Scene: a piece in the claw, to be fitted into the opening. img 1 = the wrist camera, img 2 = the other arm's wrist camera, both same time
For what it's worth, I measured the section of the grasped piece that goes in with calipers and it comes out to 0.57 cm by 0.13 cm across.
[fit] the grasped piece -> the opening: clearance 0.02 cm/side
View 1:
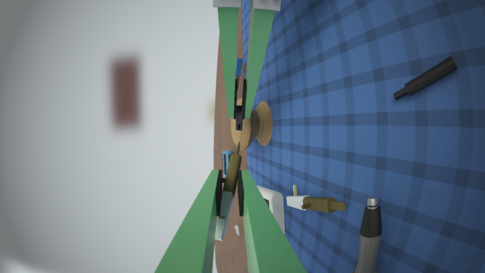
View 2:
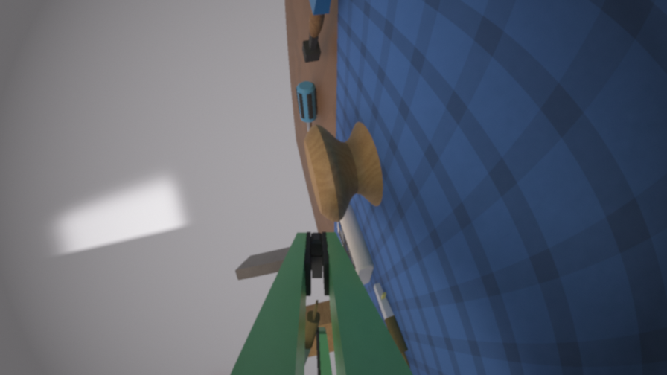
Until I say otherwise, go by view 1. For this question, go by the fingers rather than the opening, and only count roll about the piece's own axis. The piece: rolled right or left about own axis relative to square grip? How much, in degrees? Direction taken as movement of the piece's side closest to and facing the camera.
Unclear from this view: probably between 28 degrees left and 8 degrees right. I'd look again from closer, or from another side.
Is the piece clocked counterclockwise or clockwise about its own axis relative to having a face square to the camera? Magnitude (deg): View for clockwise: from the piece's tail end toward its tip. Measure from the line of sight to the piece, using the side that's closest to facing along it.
Unclear from this view: probably between 36 degrees clockwise and 17 degrees counterclockwise. I'd look again from closer, or from another side.
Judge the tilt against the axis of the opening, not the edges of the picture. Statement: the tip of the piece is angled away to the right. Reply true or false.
true
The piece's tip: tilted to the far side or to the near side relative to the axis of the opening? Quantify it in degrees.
0 degrees
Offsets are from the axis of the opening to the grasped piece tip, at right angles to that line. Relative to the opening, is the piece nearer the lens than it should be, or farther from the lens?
Nearer
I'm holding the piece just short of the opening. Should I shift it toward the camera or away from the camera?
I should shift it away from the camera.
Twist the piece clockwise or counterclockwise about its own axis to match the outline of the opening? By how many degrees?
Unclear from this view: probably between 36 degrees clockwise and 0 degrees. I'd look again from closer, or from another side.
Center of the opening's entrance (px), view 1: (239, 127)
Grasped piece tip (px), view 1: (239, 143)
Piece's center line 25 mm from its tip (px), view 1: (233, 171)
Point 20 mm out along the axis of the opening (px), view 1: (239, 145)
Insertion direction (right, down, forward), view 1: [-0.03, -0.78, 0.62]
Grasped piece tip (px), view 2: (317, 302)
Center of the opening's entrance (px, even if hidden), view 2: (317, 273)
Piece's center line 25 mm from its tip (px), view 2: (310, 327)
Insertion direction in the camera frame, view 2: [0.02, -0.94, -0.33]
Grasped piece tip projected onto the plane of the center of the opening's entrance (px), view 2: (316, 276)
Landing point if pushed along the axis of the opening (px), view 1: (239, 124)
